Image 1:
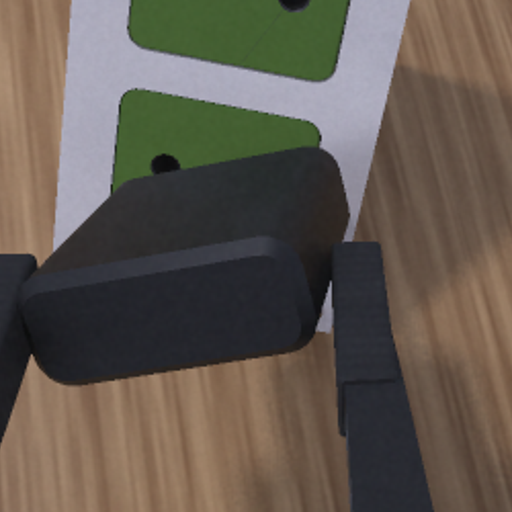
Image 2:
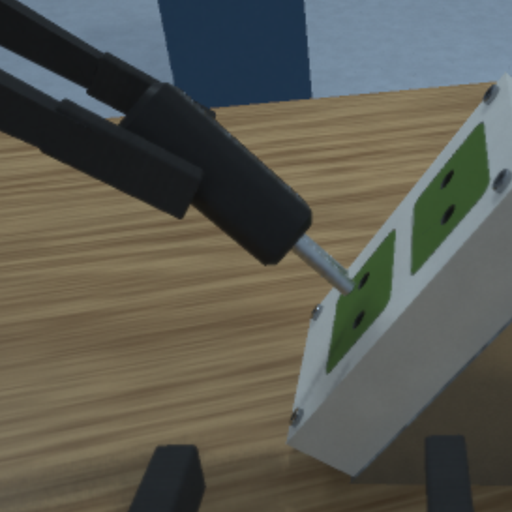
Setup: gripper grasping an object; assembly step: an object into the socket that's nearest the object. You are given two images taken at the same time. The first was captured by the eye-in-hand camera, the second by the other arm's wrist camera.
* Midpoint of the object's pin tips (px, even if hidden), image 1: (254, 171)
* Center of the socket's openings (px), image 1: (212, 176)
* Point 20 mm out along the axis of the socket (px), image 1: (199, 225)
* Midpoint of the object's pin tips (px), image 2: (347, 284)
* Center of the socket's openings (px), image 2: (361, 299)
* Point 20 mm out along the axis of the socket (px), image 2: (298, 262)
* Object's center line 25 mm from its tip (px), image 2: (272, 219)
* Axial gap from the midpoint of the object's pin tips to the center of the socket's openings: 8 mm
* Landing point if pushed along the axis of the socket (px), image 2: (373, 299)
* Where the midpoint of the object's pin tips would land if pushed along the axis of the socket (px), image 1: (257, 153)
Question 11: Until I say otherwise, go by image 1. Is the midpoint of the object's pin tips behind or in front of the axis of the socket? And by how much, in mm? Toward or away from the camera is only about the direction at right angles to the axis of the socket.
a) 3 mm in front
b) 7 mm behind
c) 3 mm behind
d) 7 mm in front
d
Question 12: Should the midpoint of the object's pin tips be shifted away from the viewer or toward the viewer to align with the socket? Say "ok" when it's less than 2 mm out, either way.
Away
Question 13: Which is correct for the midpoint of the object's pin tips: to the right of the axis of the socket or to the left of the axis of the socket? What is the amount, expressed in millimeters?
8 mm right
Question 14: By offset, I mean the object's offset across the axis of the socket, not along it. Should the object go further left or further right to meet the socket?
left
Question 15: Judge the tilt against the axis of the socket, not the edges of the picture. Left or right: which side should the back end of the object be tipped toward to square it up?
Right
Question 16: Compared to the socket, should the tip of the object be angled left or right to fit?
Left.
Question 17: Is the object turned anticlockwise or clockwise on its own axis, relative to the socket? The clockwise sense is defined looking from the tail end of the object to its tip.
Anticlockwise
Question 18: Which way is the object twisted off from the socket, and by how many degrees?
Counterclockwise, 25°
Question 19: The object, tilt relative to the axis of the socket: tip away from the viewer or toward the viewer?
Away
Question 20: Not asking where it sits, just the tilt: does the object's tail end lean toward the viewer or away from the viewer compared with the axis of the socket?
Toward
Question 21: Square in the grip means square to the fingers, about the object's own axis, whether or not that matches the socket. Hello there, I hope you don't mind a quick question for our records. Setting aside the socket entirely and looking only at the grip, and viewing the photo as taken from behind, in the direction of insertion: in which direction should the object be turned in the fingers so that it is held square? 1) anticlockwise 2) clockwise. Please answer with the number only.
2
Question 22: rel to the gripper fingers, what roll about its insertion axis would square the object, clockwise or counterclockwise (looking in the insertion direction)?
clockwise
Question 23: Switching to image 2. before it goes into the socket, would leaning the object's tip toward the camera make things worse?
yes
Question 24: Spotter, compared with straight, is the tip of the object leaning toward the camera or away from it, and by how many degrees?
Toward the camera, 3°
